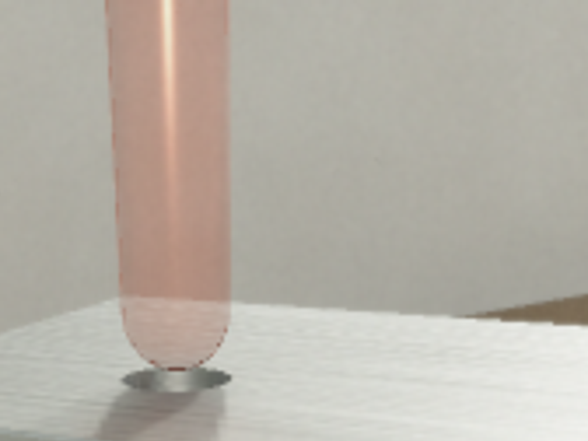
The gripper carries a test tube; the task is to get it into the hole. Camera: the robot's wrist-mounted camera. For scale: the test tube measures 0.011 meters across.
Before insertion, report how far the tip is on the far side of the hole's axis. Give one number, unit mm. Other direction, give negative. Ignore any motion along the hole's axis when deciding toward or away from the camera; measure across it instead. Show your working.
Tip at (177,369), hole at (176,378)
Gap along the axis ≈ 1.2 mm
Pushed straight in, it lands at (177,381)
Its miss has a component of 2.9 px towards the camera
Scale that way ≈ 2.1 px/mm
Offset = 2.9 / 2.1 = 1.4 mm
=> -1.4

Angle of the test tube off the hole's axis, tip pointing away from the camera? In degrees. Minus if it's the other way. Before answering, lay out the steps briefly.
If it were straight, the test tube would be seen about 79° from end-on
It's seen about 79° from end-on
Its rear end leans 79 - 79 = 0°
=> 0

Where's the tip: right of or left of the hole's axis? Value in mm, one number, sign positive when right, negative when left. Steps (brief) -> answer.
Tip at (177,369), hole at (176,378)
Gap along the axis ≈ 1.2 mm
Pushed straight in, it lands at (177,381)
Its miss has a component of 1.0 px right
Scale that way ≈ 9.53 px/mm
Offset = 1.0 / 9.53 = 0.1 mm
=> +0.1
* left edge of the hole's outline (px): (120,379)
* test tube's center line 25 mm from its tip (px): (169,77)
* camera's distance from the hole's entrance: 13.3 cm
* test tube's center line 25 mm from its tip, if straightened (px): (167,77)
